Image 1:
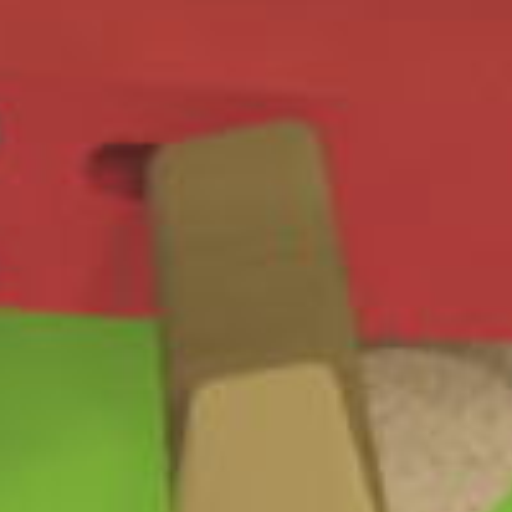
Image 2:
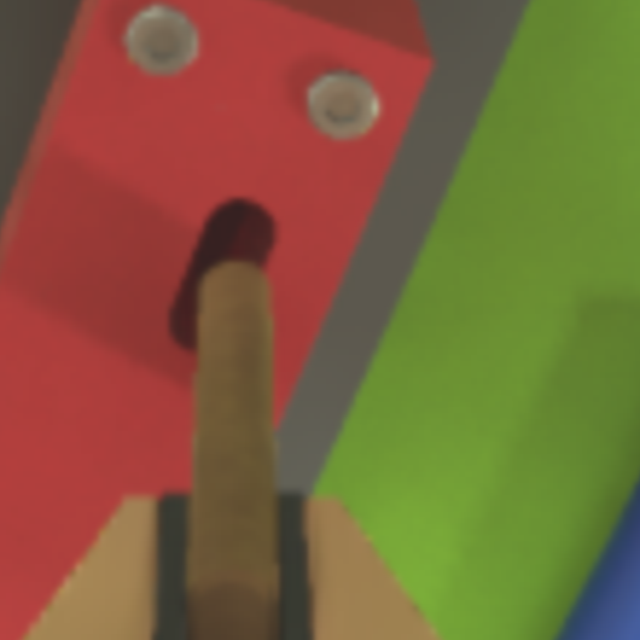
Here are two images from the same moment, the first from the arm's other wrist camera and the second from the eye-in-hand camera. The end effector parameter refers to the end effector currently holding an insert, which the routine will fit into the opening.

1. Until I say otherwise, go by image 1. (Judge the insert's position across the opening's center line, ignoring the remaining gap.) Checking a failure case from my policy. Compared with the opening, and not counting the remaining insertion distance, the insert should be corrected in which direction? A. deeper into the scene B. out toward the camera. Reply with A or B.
A
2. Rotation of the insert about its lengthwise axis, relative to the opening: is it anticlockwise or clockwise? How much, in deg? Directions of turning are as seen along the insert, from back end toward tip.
20.5° anticlockwise
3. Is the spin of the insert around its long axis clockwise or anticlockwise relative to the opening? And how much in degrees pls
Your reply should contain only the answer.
20.5° anticlockwise
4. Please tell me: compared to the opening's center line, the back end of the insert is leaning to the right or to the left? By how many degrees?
1.6° right
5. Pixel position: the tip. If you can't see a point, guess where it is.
(231, 154)
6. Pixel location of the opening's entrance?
(172, 174)
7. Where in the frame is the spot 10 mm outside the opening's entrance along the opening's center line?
(176, 259)
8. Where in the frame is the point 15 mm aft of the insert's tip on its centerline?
(248, 286)
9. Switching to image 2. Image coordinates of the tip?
(235, 336)
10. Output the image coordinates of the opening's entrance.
(221, 277)
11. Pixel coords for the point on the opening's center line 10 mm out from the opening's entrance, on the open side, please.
(221, 332)
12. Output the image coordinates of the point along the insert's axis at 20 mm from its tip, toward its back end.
(234, 463)
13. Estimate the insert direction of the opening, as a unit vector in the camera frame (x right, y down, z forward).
[0.00, -0.31, 0.95]
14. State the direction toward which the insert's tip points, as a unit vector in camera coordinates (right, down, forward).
[0.01, -0.33, 0.94]
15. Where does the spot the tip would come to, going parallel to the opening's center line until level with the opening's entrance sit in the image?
(235, 334)
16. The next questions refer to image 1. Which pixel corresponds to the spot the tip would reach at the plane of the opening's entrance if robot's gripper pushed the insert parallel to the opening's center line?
(230, 151)
